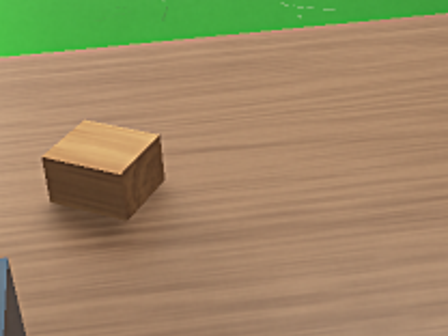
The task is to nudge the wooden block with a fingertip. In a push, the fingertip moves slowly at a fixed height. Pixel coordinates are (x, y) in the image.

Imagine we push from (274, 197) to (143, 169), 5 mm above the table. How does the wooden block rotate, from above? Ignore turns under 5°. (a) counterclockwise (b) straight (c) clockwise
a
